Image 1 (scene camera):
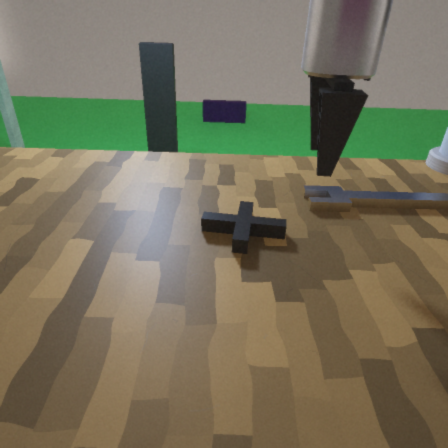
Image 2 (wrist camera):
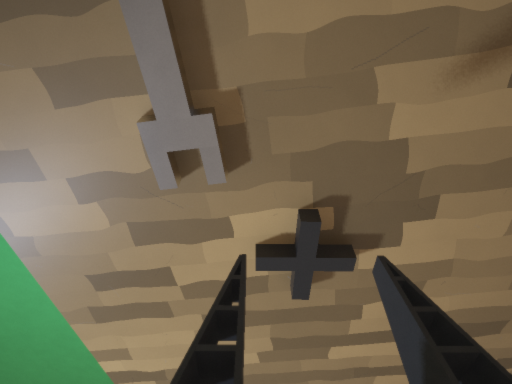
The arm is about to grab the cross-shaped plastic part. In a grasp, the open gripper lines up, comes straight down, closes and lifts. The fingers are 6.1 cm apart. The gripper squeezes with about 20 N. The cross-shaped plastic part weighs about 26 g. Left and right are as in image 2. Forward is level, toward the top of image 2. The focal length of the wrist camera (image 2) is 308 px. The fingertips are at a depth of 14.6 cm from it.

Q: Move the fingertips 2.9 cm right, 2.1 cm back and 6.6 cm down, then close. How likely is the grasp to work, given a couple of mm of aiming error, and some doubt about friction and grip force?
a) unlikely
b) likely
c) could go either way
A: c
